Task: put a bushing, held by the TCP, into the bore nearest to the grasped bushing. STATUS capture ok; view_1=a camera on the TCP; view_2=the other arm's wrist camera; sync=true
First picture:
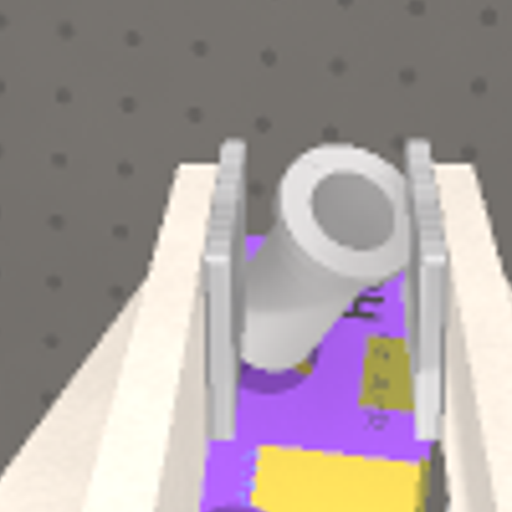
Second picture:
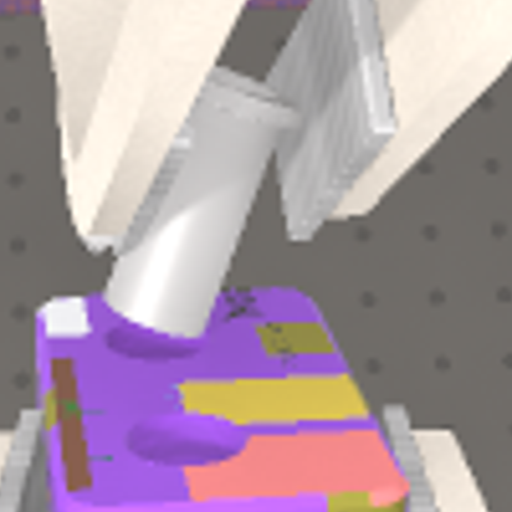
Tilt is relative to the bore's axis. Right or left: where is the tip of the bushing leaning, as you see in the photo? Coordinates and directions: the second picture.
left
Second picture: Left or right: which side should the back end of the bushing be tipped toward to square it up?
Left
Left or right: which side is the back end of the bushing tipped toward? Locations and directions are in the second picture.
Right
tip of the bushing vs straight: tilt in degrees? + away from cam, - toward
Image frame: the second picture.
-6°
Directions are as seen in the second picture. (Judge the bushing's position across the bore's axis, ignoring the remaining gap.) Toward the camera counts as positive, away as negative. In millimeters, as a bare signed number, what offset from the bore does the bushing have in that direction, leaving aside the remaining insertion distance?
-1.6
